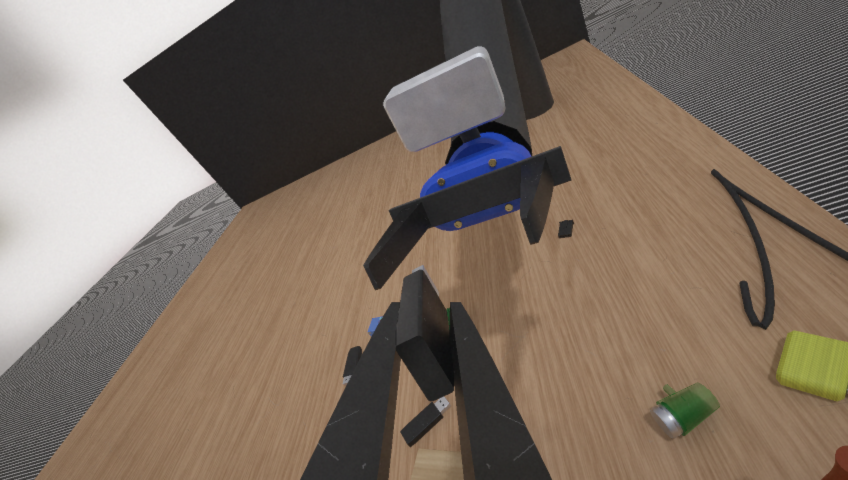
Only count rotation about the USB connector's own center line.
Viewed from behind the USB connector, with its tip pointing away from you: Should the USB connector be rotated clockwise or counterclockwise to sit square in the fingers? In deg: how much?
clockwise, 28 deg
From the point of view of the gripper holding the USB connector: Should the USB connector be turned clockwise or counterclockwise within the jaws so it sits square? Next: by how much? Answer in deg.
clockwise, 28 deg
